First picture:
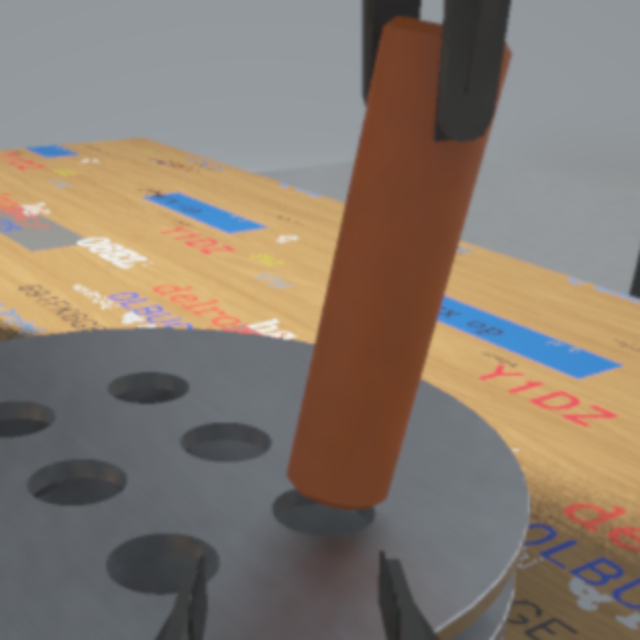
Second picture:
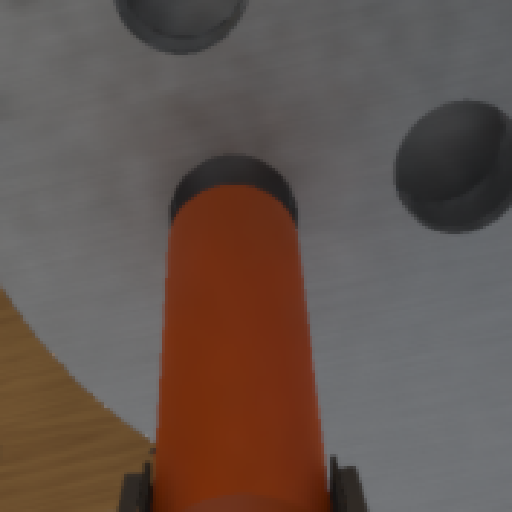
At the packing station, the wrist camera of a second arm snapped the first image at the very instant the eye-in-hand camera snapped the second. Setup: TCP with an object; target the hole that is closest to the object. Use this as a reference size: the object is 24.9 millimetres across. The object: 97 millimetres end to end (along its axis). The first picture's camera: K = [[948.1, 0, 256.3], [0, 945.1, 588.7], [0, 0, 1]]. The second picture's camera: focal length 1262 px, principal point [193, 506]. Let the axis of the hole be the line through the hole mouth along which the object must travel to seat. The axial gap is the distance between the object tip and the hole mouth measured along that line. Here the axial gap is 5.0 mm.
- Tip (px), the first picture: [335, 489]

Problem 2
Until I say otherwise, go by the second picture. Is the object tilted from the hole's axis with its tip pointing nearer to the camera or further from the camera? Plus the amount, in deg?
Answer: Nearer, 10°

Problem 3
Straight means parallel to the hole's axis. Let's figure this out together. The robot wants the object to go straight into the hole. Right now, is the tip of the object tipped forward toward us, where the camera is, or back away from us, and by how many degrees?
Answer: Forward toward us, 10 degrees.
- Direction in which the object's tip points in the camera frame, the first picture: [-0.18, 0.85, 0.50]
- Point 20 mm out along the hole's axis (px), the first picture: [328, 434]
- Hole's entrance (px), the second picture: [233, 220]
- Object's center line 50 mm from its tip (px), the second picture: [237, 383]
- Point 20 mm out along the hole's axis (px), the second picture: [234, 250]

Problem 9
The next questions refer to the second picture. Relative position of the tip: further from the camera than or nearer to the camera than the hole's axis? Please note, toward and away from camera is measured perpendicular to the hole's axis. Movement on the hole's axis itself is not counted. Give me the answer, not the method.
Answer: Further

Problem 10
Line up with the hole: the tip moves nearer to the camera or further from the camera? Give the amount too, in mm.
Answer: Nearer, 2.8 mm
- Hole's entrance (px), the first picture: [323, 509]
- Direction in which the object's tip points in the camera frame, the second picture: [0.01, -0.62, 0.79]
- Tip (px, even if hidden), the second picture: [232, 241]
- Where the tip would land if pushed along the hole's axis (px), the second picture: [232, 234]
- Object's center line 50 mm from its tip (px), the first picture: [388, 279]
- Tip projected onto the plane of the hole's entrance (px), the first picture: [334, 508]
